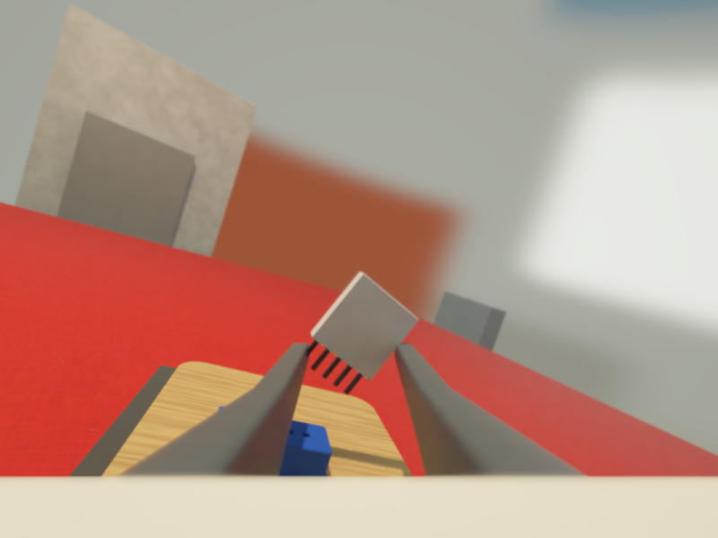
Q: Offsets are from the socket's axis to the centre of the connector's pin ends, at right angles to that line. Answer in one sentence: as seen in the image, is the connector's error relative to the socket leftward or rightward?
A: Its error is rightward.

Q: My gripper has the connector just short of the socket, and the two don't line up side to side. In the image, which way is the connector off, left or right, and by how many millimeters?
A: Right, 9.8 mm

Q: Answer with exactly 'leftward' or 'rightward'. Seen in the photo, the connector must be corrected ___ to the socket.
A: leftward

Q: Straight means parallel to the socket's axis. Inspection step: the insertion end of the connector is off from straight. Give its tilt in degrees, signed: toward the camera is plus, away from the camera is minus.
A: 5°

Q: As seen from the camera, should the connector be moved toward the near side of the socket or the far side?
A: near

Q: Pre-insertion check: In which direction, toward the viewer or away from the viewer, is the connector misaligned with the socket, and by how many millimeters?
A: Away from the viewer, 15.6 mm

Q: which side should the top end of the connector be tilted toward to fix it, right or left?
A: left

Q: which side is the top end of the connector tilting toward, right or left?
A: right

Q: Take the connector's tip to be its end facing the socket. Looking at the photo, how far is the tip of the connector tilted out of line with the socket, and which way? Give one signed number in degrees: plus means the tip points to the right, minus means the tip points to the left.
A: -21°
